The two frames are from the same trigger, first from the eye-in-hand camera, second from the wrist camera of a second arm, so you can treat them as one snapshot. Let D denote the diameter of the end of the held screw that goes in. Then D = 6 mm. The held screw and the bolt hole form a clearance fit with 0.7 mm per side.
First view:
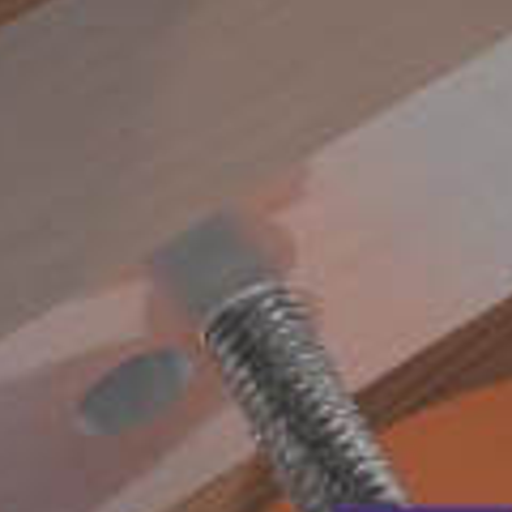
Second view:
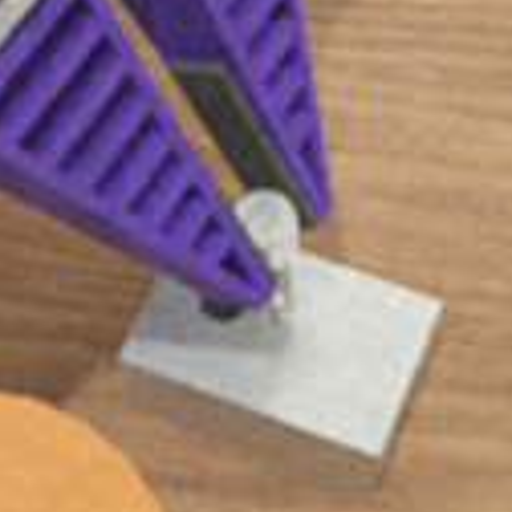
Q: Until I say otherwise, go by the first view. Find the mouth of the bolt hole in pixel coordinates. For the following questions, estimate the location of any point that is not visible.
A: (133, 393)

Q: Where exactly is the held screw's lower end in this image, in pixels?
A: (245, 312)

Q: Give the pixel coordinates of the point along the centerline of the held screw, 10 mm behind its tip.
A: (324, 458)

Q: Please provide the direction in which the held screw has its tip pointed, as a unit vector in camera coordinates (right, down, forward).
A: [-0.46, -0.78, 0.43]

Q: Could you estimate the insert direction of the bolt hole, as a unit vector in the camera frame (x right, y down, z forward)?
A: [-0.52, -0.71, 0.47]

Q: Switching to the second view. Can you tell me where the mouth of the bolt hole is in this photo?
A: (223, 300)

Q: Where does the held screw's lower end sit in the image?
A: (274, 305)

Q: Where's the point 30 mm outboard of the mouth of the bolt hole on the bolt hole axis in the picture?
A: (222, 196)

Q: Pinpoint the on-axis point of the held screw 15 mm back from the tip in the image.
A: (267, 259)

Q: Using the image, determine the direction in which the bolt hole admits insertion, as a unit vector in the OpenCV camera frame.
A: [-0.03, 0.41, 0.91]

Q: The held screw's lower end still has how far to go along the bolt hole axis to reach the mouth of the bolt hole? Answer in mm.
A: 0 mm

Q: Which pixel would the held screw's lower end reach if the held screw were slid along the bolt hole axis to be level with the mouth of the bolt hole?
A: (274, 306)

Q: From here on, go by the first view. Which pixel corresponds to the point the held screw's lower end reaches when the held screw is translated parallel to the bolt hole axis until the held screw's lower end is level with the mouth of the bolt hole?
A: (241, 306)

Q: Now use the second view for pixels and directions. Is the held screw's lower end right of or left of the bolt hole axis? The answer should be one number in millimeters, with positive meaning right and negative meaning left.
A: 8

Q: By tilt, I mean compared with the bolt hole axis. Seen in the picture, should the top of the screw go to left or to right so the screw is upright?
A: right

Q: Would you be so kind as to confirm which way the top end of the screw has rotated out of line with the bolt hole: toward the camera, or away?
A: Toward

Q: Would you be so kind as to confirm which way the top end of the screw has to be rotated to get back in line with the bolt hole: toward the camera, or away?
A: Away
